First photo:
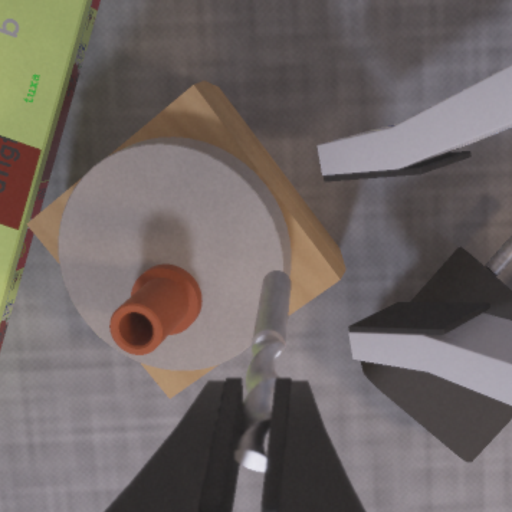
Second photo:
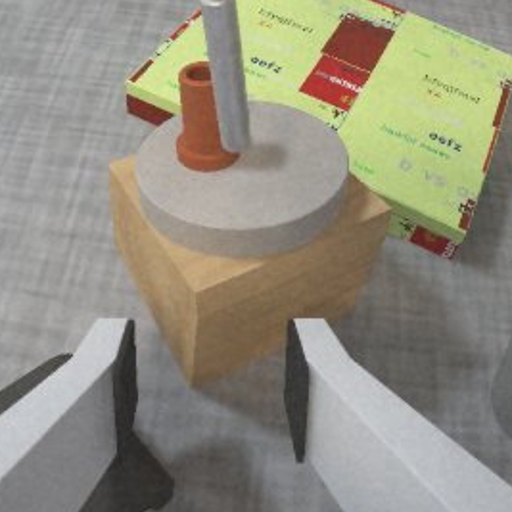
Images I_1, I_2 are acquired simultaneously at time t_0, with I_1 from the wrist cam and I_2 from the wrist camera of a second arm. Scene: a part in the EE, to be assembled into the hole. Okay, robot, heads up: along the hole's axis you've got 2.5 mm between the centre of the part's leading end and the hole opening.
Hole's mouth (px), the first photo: x=135, y=330
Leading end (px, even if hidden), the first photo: x=277, y=283
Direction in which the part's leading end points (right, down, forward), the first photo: [0.00, -0.42, 0.91]
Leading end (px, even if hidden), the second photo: x=237, y=143
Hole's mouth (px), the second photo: x=203, y=72
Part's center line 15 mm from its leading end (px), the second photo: x=228, y=78
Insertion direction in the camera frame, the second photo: [0.05, 0.78, 0.62]
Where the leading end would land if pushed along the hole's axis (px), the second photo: x=237, y=155
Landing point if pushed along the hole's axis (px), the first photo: x=279, y=279
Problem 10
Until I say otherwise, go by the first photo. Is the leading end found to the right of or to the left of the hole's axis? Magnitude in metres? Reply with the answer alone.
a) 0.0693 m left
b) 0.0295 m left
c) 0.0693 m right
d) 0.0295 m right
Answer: d
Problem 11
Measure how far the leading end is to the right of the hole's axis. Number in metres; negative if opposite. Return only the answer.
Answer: 0.0295
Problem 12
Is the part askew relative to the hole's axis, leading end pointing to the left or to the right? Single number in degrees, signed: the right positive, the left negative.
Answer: -10
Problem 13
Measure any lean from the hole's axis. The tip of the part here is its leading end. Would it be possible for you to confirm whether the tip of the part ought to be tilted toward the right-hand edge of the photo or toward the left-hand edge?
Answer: It ought to be tilted toward the right-hand edge.
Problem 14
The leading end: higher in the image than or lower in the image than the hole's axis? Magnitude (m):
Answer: Higher, 0.0119 m
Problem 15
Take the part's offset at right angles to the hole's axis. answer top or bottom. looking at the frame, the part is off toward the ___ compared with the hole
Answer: top
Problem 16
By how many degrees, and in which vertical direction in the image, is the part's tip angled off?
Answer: 2° up
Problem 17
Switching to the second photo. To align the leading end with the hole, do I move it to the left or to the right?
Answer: Left
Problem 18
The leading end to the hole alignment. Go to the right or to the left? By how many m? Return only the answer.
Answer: Left, 0.0059 m
